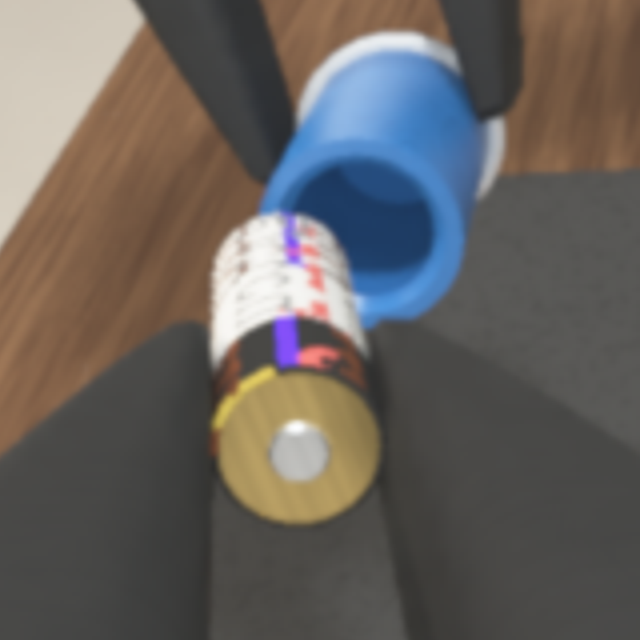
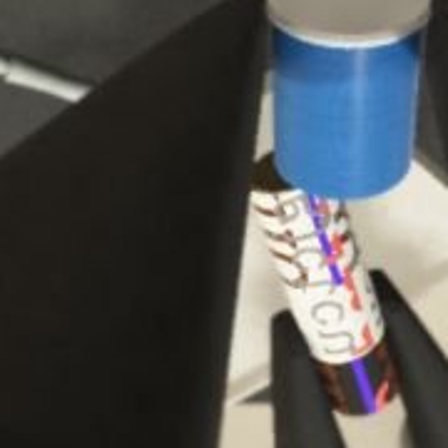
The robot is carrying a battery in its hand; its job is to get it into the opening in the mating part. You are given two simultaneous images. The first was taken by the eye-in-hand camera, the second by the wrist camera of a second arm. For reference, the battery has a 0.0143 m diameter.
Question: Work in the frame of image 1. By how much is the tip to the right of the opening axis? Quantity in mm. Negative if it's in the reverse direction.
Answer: -5.9

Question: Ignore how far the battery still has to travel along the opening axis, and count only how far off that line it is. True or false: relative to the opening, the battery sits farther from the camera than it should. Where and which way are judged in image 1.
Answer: True

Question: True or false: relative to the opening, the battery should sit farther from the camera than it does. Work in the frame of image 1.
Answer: False

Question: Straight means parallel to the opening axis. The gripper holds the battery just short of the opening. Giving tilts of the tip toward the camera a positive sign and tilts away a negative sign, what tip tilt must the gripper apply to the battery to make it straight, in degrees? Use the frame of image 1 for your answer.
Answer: +15°

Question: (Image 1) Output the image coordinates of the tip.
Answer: [280, 278]

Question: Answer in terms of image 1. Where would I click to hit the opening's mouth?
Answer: [359, 236]

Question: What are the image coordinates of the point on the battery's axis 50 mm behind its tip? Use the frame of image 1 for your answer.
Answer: [298, 449]

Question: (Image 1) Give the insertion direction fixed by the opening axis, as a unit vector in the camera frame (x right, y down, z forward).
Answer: [0.24, -0.52, 0.82]

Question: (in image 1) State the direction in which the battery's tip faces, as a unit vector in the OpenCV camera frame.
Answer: [0.01, -0.37, 0.93]

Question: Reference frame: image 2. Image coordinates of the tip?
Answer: [286, 166]

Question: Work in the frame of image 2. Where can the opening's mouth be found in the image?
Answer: [342, 154]

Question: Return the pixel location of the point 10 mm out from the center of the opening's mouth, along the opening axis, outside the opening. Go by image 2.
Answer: [341, 202]

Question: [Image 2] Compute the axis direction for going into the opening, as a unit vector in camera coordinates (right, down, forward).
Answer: [0.00, -0.84, -0.54]

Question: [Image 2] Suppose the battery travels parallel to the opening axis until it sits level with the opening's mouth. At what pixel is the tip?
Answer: [286, 150]

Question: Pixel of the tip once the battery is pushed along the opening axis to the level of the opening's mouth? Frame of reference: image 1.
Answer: [287, 265]

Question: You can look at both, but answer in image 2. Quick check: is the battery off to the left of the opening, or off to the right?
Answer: It's off to the left.

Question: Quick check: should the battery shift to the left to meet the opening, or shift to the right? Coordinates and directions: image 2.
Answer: It should shift to the right.

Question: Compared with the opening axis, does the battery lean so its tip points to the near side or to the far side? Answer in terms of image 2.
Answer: Far side

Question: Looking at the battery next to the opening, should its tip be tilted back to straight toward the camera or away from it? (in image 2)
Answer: Its tip should be tilted back toward the camera.
